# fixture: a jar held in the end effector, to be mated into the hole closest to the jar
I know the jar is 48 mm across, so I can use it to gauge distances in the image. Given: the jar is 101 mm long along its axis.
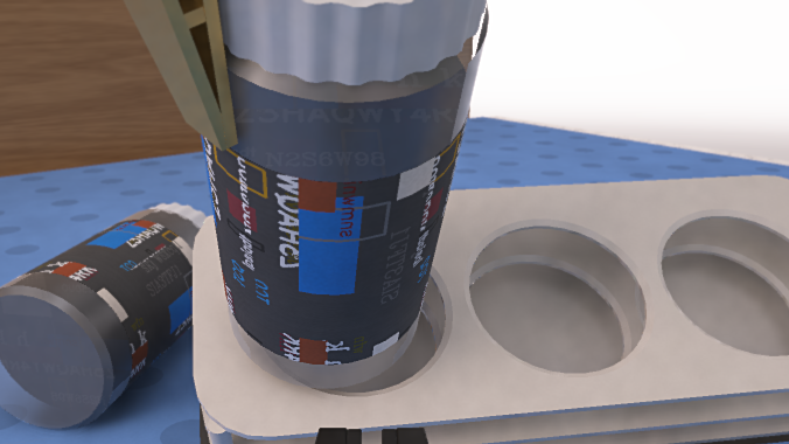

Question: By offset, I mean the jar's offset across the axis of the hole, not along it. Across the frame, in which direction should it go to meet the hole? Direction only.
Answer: right
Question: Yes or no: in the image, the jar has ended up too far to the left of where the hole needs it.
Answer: Yes
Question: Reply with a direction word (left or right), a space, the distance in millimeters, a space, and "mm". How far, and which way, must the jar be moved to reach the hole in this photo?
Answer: right 7.5 mm
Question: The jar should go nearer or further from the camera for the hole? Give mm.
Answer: Further, 3.4 mm.
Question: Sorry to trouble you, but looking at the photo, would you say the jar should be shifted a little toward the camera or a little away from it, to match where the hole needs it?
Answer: away
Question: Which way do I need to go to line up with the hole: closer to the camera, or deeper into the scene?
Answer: Deeper into the scene.
